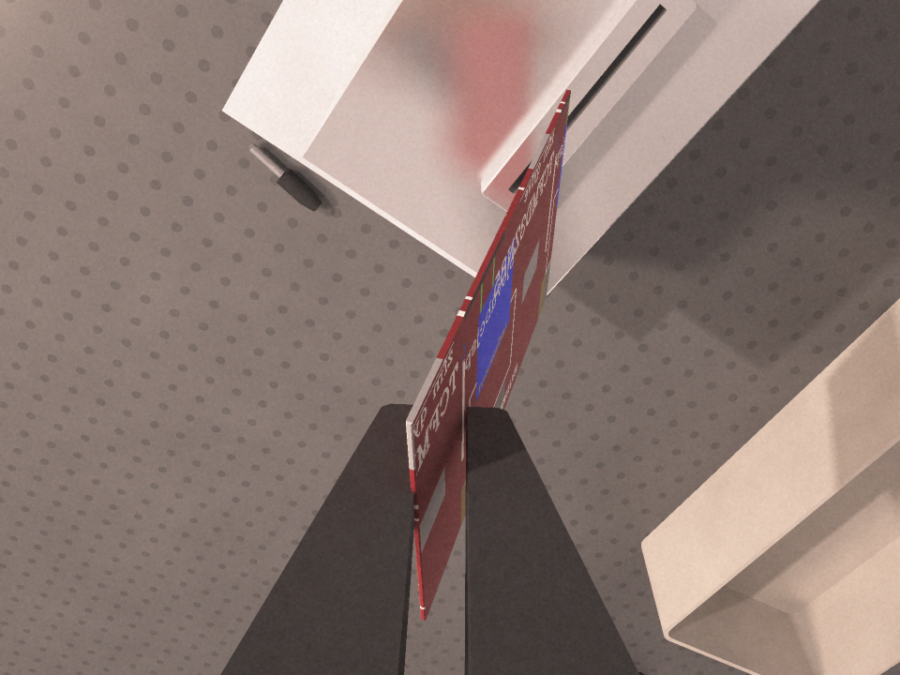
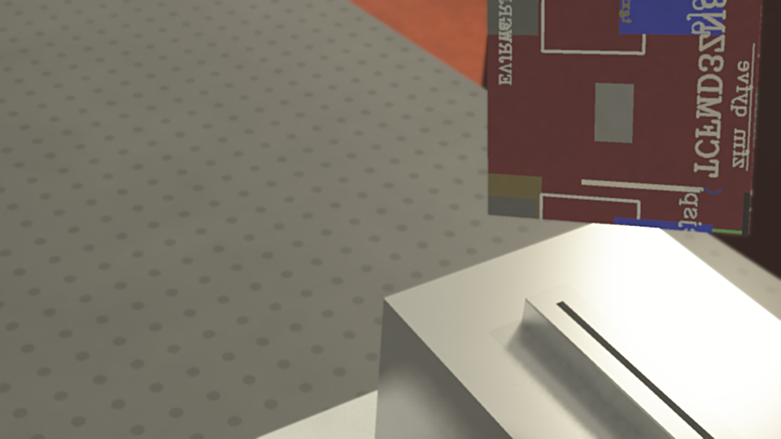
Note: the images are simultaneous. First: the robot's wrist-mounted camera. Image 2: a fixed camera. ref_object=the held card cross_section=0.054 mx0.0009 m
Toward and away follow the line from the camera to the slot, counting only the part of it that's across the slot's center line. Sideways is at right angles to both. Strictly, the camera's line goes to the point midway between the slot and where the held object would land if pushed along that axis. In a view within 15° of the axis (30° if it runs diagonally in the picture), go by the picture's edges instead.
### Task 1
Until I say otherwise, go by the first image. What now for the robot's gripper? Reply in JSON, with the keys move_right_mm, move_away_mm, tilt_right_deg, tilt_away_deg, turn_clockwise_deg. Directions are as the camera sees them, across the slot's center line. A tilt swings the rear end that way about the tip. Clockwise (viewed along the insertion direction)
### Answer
{"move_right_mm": 13.1, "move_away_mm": -8.7, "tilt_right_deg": 21, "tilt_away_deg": -4, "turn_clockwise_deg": 34}

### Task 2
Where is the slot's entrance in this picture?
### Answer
(582, 105)

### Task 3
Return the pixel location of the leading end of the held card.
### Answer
(555, 204)

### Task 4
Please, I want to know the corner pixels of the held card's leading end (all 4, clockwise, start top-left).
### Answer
(565, 95), (570, 96), (547, 291), (543, 291)

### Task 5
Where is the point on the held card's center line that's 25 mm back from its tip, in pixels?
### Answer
(526, 275)

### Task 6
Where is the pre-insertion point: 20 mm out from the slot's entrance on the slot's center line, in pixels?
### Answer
(594, 131)

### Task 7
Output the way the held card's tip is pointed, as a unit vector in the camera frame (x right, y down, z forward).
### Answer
[0.32, -0.68, 0.66]

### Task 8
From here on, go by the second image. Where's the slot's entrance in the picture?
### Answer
(640, 376)

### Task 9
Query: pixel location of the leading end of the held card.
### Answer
(612, 224)

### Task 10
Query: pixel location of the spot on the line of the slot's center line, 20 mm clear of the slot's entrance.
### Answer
(658, 304)

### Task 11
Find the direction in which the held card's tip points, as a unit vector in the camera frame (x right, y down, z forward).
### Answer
[0.02, 0.97, 0.25]

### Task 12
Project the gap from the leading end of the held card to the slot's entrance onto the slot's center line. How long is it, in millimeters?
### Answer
30 mm

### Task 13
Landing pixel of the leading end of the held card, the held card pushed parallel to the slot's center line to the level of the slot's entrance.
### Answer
(589, 334)

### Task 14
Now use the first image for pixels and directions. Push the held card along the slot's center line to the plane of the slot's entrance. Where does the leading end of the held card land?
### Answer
(543, 158)

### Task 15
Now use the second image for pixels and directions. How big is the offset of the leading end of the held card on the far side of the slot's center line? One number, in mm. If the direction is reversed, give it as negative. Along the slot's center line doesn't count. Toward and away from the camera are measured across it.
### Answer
10

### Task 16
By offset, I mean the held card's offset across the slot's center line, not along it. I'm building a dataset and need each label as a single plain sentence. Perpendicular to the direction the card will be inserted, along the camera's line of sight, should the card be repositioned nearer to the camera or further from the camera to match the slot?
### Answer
It should be repositioned nearer to the camera.
